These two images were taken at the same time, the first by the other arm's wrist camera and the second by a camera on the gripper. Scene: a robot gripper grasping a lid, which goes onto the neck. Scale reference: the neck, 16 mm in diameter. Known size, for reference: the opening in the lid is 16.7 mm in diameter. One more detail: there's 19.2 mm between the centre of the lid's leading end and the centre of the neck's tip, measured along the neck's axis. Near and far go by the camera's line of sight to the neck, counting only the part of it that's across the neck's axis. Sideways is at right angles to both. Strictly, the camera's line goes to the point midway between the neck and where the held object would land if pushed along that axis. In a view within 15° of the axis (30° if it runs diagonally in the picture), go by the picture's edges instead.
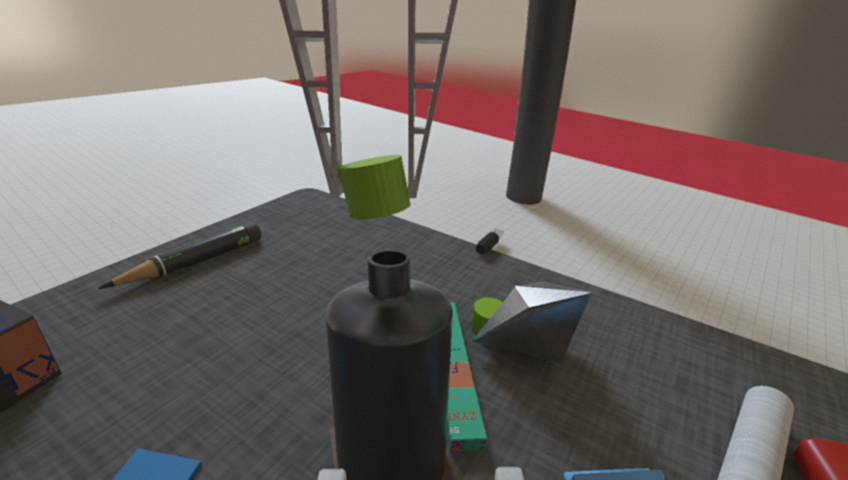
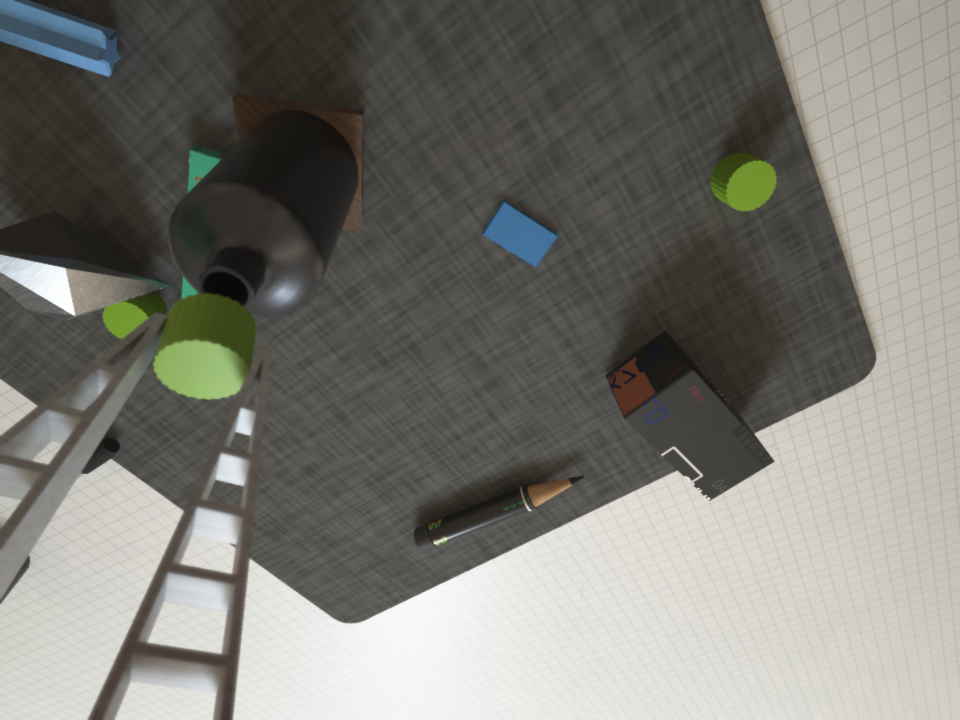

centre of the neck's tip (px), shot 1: [389, 257]
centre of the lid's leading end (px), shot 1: [380, 210]
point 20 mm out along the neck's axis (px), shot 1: [388, 206]
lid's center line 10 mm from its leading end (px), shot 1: [374, 182]
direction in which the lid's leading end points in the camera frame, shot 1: [0.17, 0.94, 0.30]
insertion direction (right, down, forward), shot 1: [-0.02, 0.93, 0.37]
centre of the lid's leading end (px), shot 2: [213, 324]
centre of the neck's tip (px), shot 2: [225, 290]
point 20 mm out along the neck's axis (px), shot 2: [201, 329]
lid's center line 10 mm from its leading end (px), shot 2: [207, 350]
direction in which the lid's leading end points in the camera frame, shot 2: [-0.16, -0.73, 0.66]
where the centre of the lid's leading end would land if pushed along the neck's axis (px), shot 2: [236, 287]
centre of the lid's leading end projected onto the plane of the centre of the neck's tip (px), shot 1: [381, 260]

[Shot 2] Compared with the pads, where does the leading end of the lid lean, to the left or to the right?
left

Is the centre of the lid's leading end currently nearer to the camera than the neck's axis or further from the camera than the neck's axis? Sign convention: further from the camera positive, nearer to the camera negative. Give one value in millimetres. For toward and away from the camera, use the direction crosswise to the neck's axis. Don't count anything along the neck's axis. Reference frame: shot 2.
-3.0

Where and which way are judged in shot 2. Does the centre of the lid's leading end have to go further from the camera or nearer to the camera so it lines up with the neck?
further

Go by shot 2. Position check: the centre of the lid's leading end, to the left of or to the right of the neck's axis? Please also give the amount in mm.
right, 1.9 mm

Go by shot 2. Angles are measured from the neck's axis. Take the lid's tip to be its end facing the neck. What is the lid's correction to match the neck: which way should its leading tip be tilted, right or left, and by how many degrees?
Right, 12 degrees

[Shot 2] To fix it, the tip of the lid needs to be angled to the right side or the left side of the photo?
It needs to be angled to the right side.

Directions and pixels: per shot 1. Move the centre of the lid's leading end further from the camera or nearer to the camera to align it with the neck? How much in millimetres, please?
further, 2.1 mm

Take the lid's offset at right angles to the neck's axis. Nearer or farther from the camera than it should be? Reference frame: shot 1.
nearer

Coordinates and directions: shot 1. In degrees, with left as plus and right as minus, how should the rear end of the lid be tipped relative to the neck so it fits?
-10°

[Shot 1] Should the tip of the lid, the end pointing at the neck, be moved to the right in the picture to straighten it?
No
